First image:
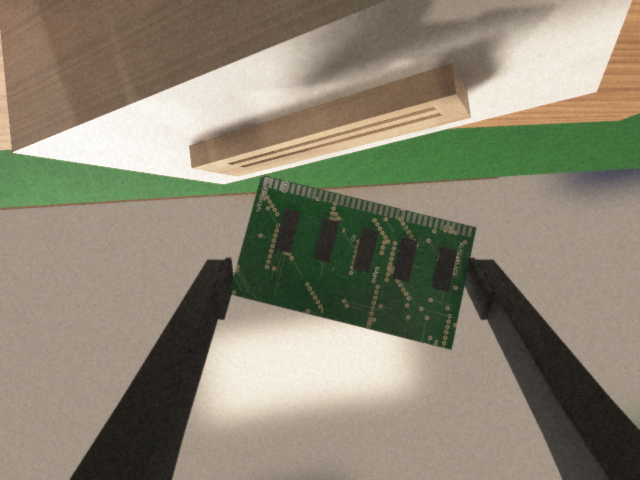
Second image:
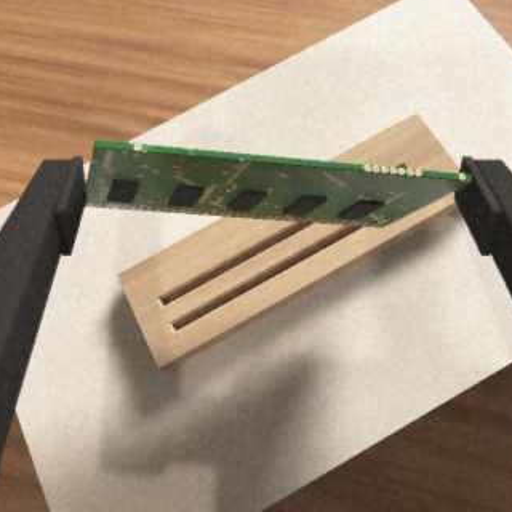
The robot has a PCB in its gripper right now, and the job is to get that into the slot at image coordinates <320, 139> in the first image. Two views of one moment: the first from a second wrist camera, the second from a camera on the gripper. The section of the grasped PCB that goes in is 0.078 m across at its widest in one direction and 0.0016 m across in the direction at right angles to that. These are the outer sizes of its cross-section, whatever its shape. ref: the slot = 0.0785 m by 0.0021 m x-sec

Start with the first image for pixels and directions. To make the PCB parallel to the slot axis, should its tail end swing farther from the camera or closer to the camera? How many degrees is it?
7° farther
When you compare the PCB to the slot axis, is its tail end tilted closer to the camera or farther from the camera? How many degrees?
7° closer
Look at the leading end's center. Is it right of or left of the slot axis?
Right
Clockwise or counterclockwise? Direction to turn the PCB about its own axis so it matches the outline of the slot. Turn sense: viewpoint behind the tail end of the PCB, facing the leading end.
Counterclockwise
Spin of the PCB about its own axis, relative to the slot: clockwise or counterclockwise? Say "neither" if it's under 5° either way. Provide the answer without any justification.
Clockwise
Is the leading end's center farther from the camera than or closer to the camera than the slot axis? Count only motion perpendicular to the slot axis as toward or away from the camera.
Farther
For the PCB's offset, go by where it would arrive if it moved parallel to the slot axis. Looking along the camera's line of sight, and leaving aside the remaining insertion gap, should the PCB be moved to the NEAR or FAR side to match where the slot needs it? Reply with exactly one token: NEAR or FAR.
NEAR
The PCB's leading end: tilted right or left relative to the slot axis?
Right
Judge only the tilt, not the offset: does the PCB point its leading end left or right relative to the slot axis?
Right
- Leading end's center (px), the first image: (368, 201)
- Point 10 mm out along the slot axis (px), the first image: (323, 168)
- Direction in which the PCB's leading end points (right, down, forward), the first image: [0.24, -0.96, 0.13]
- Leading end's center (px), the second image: (238, 214)
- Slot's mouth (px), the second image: (299, 257)
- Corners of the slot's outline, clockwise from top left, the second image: (175, 322), (414, 189), (419, 195), (178, 329)
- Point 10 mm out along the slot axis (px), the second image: (298, 247)
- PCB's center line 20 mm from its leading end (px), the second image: (261, 193)
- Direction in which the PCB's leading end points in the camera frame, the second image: [-0.24, 0.35, 0.90]
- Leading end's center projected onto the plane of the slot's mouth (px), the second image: (247, 241)
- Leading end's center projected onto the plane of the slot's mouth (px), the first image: (359, 138)
